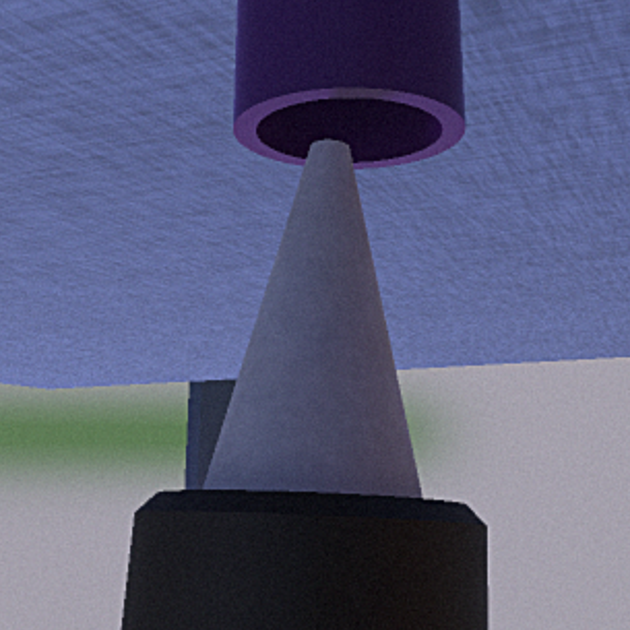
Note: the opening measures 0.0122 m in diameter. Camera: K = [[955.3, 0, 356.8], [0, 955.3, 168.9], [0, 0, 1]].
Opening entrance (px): (349, 133)
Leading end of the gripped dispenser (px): (330, 147)
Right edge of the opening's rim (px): (442, 132)
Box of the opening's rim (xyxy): [256, 97, 442, 162]
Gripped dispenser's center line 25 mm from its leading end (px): (307, 601)
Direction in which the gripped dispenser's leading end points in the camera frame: [0.04, -0.93, 0.37]
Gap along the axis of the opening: 2.4 mm
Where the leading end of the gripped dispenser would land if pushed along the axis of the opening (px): (330, 110)
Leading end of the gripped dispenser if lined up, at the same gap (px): (349, 168)
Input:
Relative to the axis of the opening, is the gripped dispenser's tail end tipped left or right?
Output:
Left
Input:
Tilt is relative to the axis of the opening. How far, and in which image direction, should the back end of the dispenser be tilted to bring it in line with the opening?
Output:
3° to the right
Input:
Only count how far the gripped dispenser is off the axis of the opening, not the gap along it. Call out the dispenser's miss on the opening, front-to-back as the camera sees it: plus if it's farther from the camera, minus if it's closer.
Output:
-4.1 mm
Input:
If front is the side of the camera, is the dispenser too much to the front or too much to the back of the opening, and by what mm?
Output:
Too much to the front, 4.1 mm.
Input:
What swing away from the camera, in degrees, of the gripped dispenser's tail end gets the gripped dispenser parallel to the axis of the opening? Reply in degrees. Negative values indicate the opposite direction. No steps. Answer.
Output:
3
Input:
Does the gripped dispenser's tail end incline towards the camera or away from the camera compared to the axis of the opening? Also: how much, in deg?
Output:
Towards, 3°
